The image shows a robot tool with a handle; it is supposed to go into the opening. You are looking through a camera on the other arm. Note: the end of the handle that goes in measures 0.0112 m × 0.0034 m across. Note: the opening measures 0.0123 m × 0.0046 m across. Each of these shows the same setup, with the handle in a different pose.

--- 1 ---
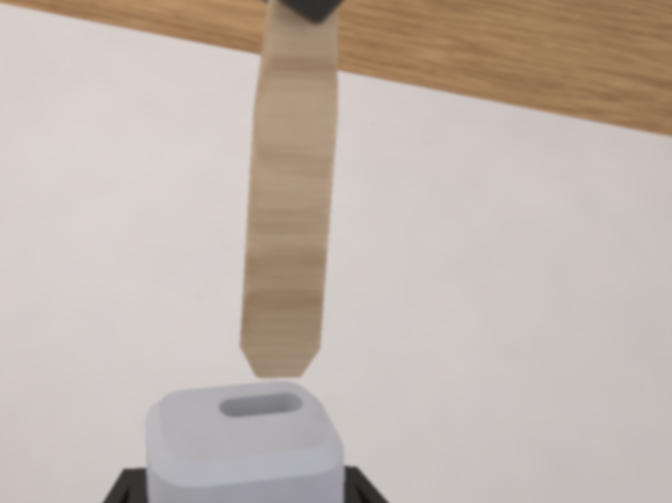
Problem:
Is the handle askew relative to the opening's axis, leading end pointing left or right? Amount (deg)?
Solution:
4 deg left
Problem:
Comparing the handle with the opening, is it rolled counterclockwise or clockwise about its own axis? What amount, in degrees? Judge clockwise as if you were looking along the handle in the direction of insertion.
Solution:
0 deg
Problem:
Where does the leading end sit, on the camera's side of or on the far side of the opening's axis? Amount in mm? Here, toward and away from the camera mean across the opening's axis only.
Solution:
3.9 mm to the camera's side
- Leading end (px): (278, 374)
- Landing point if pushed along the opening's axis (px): (278, 423)

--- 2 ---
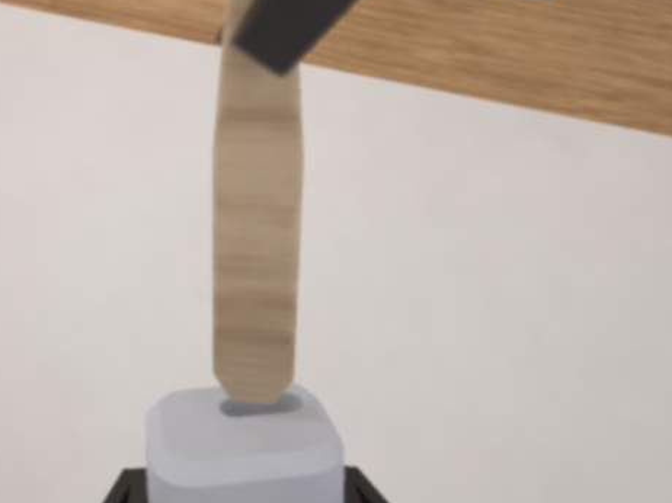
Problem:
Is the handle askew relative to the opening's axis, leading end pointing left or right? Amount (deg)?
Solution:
1 deg left
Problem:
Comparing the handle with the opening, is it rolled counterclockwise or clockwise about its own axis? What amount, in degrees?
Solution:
15 deg clockwise
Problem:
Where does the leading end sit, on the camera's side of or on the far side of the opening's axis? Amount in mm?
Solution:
3.0 mm to the camera's side
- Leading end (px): (252, 397)
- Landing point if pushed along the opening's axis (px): (252, 417)

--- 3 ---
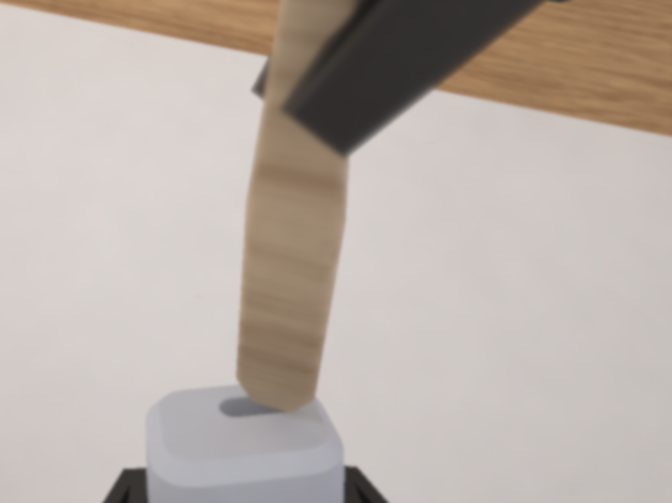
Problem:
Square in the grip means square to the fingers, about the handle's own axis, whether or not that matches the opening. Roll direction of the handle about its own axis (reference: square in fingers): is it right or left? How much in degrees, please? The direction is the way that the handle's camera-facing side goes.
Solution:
27 deg left
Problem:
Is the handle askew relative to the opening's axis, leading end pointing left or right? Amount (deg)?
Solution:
4 deg left
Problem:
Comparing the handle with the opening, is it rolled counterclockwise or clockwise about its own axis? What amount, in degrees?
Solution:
26 deg clockwise
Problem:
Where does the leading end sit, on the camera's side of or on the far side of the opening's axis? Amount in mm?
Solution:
1.3 mm to the camera's side
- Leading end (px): (273, 400)
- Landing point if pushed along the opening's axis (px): (273, 410)

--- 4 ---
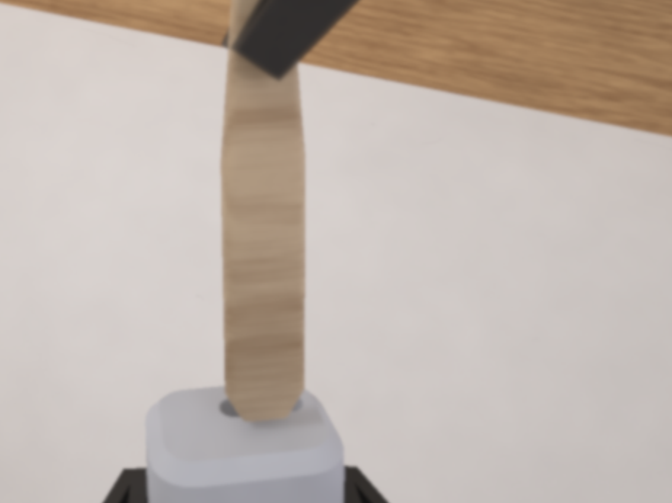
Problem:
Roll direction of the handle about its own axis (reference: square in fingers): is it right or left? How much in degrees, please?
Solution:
0 deg
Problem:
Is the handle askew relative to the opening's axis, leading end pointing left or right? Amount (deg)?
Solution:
0 deg
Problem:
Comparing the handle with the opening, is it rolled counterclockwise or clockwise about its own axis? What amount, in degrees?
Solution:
0 deg
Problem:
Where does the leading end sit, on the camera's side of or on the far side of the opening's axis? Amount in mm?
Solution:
4.0 mm to the camera's side
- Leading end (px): (264, 415)
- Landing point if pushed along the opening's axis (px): (264, 423)

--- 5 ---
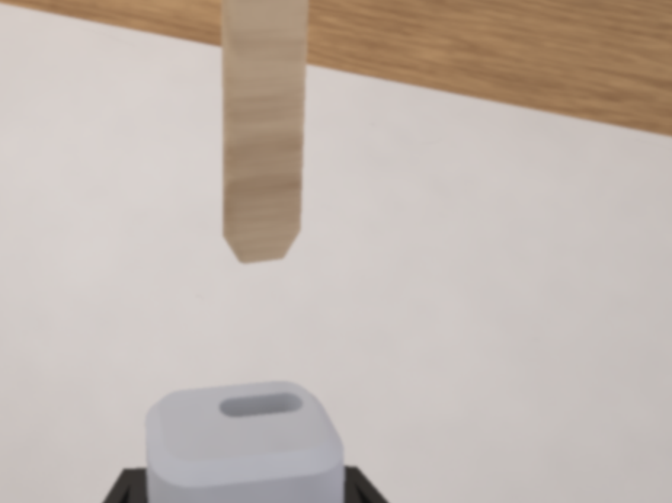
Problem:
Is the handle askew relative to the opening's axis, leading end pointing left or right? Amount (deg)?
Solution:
1 deg left
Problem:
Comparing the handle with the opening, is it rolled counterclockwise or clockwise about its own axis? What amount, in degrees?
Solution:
5 deg counterclockwise
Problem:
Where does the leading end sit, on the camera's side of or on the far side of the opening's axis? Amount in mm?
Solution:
0.1 mm to the camera's side
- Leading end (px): (261, 258)
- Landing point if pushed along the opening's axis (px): (262, 405)
